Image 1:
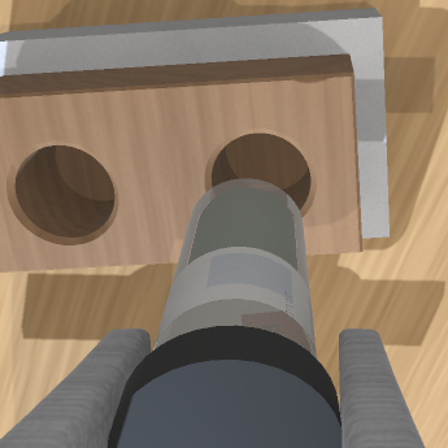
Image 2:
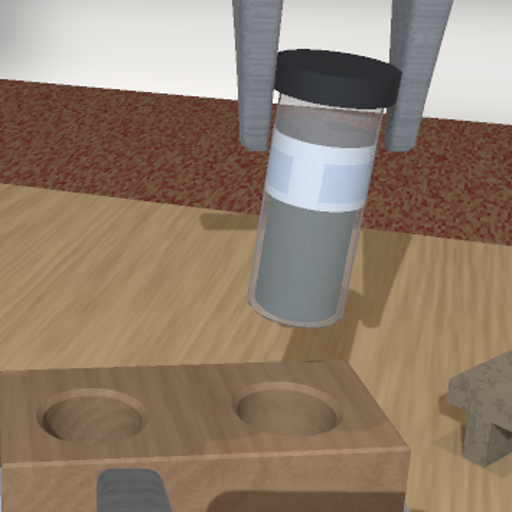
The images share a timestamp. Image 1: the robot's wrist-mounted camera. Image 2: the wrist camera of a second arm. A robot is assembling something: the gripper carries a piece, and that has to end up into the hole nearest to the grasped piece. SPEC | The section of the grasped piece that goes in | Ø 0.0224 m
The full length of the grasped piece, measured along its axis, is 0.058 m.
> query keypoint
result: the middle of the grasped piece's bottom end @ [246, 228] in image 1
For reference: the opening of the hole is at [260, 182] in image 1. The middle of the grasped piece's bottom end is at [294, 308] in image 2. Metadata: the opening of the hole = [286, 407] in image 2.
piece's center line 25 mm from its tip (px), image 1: [240, 297]
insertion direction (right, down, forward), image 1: [0.00, -0.32, 0.95]
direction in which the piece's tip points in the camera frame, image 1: [-0.07, -0.36, 0.93]
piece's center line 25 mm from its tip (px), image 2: [311, 209]
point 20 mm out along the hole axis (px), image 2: [293, 332]
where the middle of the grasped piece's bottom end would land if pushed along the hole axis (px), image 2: [285, 407]
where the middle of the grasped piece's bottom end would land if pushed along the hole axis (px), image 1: [259, 183]

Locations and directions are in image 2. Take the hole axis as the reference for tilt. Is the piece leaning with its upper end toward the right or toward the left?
Its upper end is leaning toward the right.

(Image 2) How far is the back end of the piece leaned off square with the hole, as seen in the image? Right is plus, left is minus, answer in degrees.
5°

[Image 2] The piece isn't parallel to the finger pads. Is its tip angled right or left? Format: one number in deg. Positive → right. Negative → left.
-4

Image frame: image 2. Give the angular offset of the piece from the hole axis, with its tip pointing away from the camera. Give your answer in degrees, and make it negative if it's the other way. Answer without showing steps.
1
